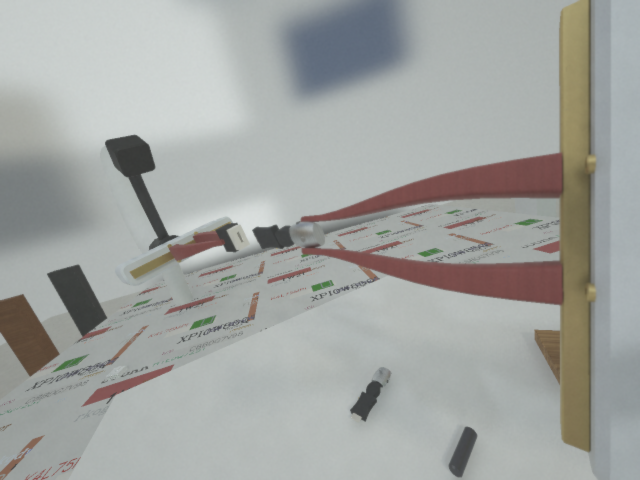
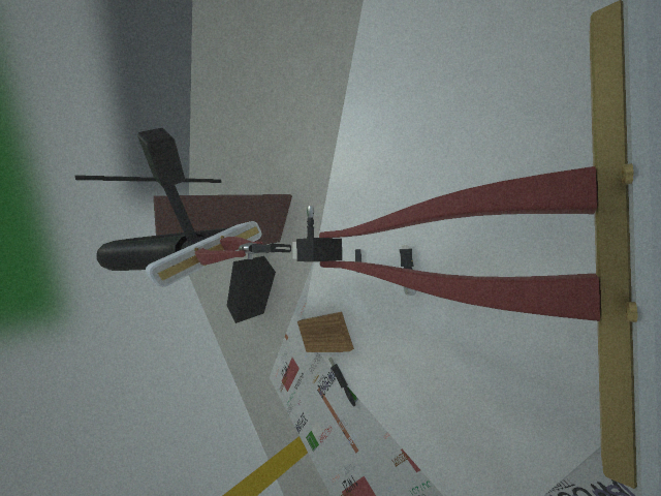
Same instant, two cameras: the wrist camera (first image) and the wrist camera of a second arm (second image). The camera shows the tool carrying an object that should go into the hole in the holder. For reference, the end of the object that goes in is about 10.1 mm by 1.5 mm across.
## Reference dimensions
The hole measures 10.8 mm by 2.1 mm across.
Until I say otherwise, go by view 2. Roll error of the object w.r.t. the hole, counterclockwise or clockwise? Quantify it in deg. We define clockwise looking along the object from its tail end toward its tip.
Counterclockwise, 3°
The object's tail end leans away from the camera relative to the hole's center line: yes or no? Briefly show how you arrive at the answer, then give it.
Tip at (285, 248)
50 mm back along its center line: (254, 248)
If it were straight, that would be at (256, 249)
The difference has a component of 1.8 px towards the camera
At about 1.07 px/mm, that's 1.8 / 1.07 = 1.7 mm
Its tail end leans asin(1.7 / 50) = 2° that way, so its tip points away from the camera
Answer: No
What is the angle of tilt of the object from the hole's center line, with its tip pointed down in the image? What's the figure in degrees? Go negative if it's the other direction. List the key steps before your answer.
Tip at (285, 248)
50 mm back along its center line: (254, 248)
If it were straight, that would be at (256, 249)
The difference has a component of 0.6 px up in the image
At about 1.12 px/mm, that's 0.6 / 1.12 = 0.5 mm
Its tail end leans asin(0.5 / 50) = 1° that way, so its tip points down in the image
Answer: 1
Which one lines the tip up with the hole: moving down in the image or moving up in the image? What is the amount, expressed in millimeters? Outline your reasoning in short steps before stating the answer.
Tip at (285, 248), hole at (305, 250)
Gap along the axis ≈ 26.7 mm
Pushed straight in, it lands at (305, 247)
Its miss has a component of 2.7 px up in the image
Scale that way ≈ 1.51 px/mm
Offset = 2.7 / 1.51 = 1.8 mm
Answer: Down, 1.8 mm
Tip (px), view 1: (256, 238)
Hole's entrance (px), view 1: (240, 237)
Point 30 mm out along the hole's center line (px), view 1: (260, 236)
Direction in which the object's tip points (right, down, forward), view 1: [-0.72, 0.03, 0.69]
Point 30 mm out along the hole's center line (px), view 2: (282, 250)
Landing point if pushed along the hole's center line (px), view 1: (238, 238)
